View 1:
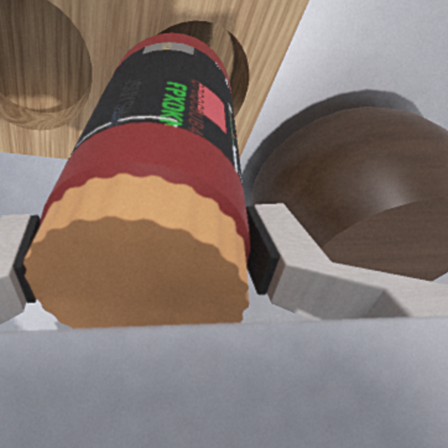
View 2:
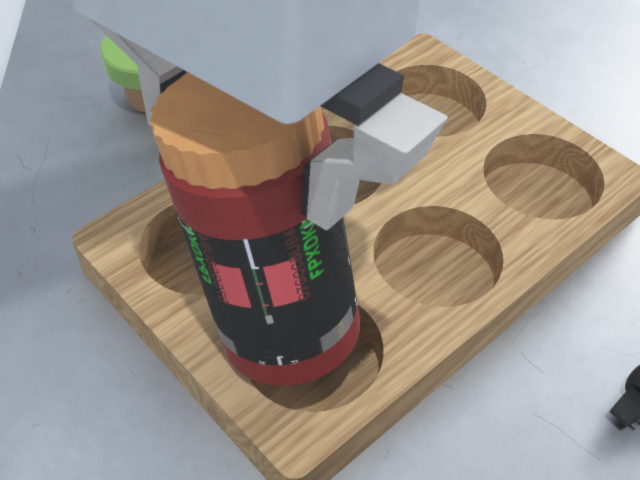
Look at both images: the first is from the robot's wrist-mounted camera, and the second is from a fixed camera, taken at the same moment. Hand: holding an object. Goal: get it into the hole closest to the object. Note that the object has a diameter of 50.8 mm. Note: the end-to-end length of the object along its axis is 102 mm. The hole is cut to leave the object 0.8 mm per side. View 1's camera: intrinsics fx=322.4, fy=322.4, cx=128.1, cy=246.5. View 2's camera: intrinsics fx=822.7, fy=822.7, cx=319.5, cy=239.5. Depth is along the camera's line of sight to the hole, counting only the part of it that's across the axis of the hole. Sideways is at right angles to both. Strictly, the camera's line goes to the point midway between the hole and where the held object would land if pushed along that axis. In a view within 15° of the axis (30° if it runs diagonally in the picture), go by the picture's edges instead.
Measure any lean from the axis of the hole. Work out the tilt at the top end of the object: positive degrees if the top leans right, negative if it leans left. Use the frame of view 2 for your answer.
-7.8°
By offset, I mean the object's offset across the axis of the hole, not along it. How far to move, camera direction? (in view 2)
4.5 mm toward the camera.
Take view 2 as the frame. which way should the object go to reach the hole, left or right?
right
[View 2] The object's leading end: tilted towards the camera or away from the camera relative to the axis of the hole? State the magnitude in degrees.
Towards, 6.5°
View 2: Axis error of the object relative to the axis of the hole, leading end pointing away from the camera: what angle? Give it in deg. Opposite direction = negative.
-6.5
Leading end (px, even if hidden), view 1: (168, 100)
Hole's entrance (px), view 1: (187, 92)
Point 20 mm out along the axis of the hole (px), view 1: (194, 112)
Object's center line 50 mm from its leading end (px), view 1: (156, 165)
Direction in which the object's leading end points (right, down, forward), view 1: [0.16, -0.73, 0.67]
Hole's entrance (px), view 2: (312, 348)
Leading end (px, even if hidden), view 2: (292, 331)
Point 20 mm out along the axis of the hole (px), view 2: (312, 317)
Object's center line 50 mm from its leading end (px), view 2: (267, 234)
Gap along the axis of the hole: 4.3 mm
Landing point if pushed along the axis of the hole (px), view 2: (292, 338)
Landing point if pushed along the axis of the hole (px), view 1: (167, 96)
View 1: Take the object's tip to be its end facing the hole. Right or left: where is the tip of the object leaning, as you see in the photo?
right
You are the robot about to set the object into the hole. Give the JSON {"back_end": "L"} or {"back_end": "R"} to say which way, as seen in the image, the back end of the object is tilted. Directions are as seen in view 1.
{"back_end": "L"}
